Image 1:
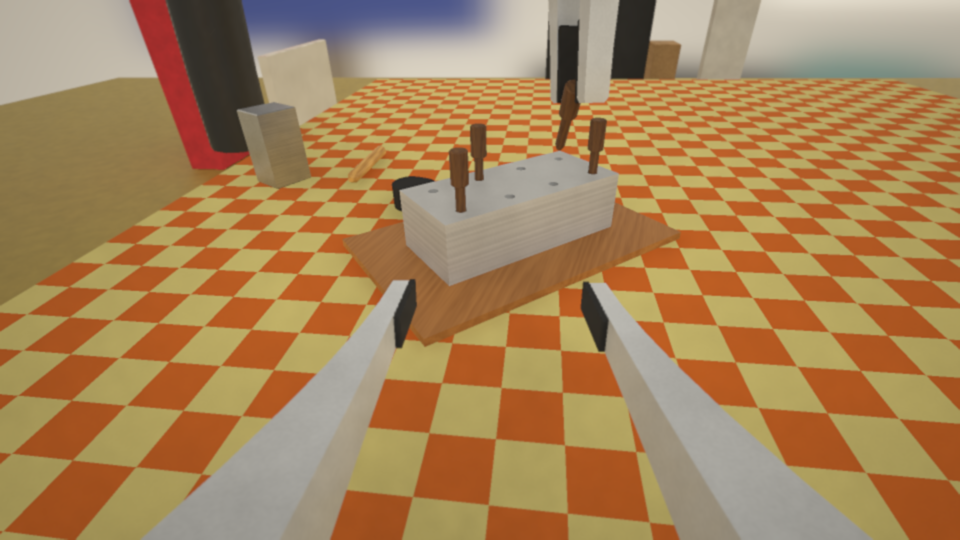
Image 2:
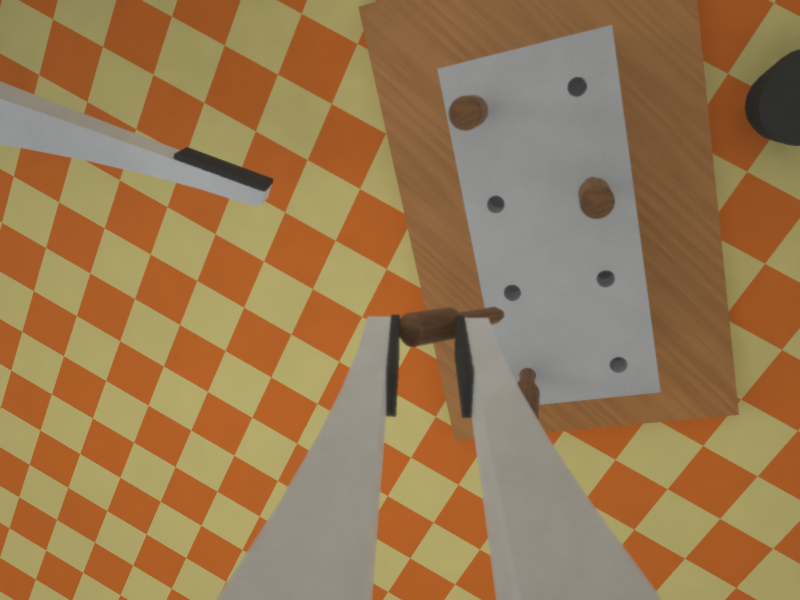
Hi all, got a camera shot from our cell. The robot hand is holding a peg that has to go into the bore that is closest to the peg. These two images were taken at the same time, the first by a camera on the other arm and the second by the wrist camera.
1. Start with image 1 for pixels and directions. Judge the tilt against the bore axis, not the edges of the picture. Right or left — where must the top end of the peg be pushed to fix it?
It must be pushed to the left.

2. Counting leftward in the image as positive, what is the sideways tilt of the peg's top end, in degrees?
-7°

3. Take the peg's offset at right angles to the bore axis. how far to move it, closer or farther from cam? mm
farther, 1 mm

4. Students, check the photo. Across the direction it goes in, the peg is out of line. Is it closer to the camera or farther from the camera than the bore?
Closer

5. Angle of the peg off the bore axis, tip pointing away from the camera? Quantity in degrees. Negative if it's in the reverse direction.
31
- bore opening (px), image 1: (553, 183)
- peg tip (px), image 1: (559, 148)
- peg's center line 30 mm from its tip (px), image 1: (572, 97)
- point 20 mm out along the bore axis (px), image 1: (556, 143)
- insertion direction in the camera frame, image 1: [0.02, 0.84, 0.54]
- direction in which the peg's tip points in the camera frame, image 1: [-0.02, 0.44, 0.90]
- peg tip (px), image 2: (500, 314)
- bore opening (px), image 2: (512, 292)
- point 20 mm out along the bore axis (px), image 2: (507, 314)
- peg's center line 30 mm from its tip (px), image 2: (426, 327)
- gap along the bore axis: 18 mm
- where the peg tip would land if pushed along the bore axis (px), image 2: (505, 294)
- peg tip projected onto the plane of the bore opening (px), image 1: (556, 185)

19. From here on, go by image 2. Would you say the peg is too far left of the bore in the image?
Yes

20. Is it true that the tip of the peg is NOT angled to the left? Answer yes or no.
yes

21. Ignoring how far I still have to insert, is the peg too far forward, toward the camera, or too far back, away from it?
It's too far back.
